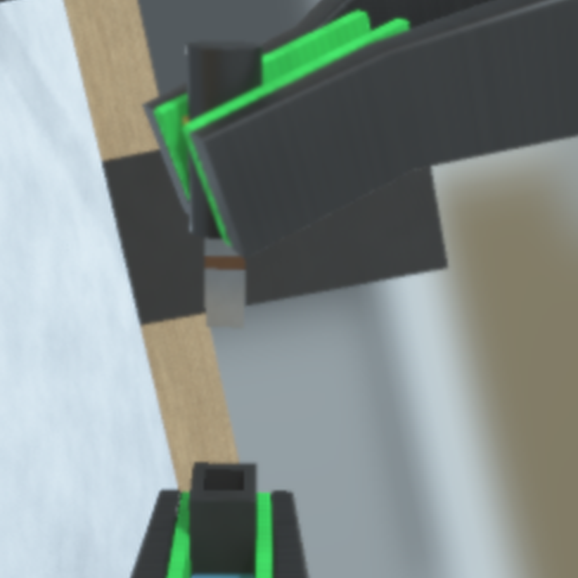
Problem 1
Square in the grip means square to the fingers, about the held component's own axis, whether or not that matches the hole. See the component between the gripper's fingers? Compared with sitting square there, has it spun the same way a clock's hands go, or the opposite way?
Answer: It has spun the same way as a clock's hands, by 28°.
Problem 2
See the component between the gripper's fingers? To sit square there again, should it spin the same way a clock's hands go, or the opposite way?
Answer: It should spin the opposite way to a clock's hands, by 28°.
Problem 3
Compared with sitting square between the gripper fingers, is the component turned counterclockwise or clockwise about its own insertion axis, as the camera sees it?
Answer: Clockwise
